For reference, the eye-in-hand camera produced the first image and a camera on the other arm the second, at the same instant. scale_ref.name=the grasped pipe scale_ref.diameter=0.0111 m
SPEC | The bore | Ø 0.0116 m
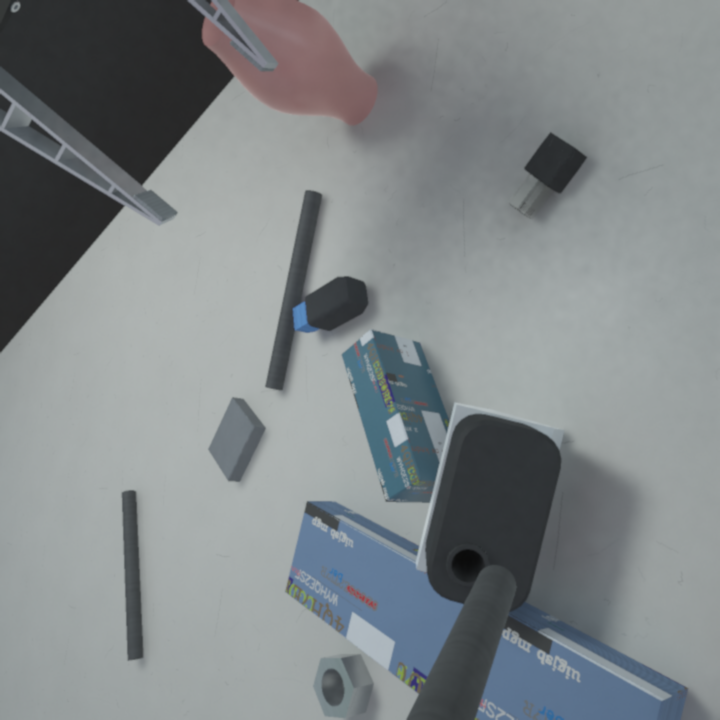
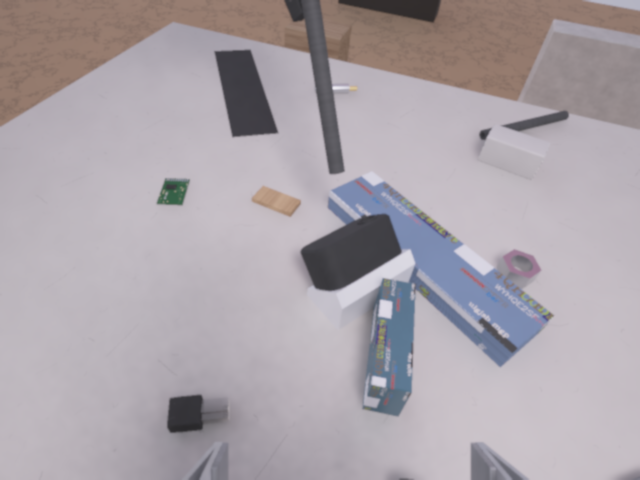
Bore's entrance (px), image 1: [468, 565]
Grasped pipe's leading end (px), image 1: [496, 584]
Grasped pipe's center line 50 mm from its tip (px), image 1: [464, 663]
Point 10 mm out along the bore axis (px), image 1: [470, 575]
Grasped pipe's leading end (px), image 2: [336, 172]
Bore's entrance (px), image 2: [366, 218]
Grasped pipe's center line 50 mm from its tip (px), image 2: [325, 96]
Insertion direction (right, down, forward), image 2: [0.36, 0.91, 0.19]
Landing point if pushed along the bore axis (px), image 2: [356, 223]
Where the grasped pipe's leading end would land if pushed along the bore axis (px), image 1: [482, 546]
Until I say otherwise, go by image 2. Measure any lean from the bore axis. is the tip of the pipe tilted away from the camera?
yes
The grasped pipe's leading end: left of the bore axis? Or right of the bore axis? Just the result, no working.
Left
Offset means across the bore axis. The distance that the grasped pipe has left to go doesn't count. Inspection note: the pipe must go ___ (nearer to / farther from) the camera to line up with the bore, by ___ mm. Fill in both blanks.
Farther from, 1.7 mm
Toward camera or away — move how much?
1.7 mm away from the camera.
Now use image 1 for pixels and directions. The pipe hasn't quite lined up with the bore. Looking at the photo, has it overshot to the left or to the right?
It has overshot to the right.
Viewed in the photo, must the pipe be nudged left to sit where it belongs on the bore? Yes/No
Yes
